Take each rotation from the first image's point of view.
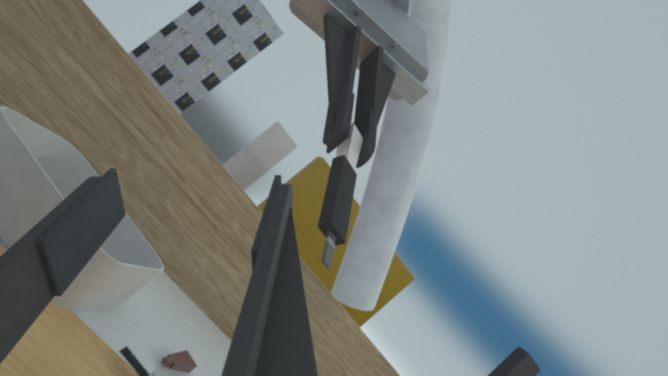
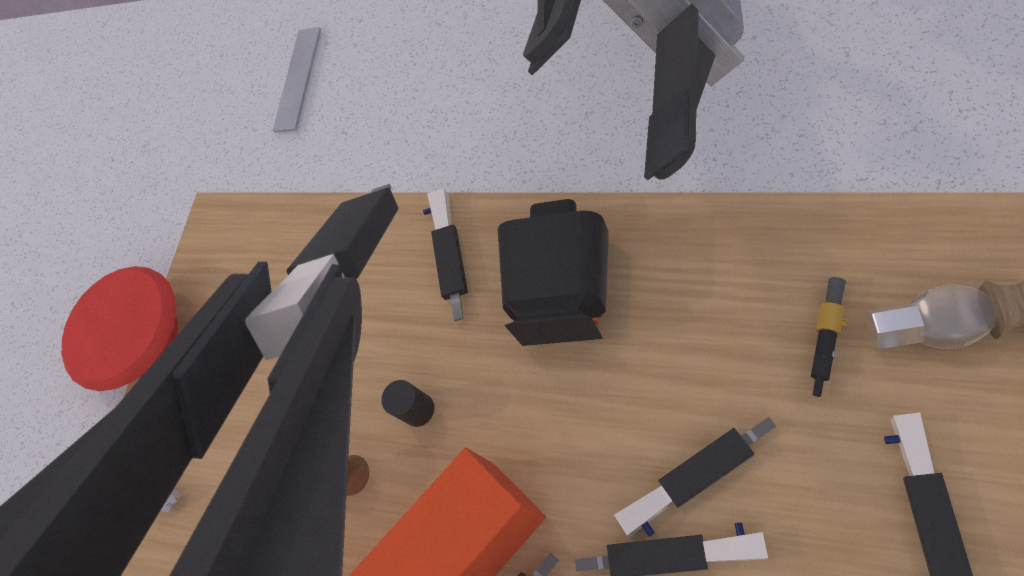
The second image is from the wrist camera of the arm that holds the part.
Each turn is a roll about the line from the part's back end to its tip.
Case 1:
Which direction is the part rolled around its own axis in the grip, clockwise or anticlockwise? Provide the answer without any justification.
clockwise
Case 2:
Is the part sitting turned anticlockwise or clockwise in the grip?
clockwise
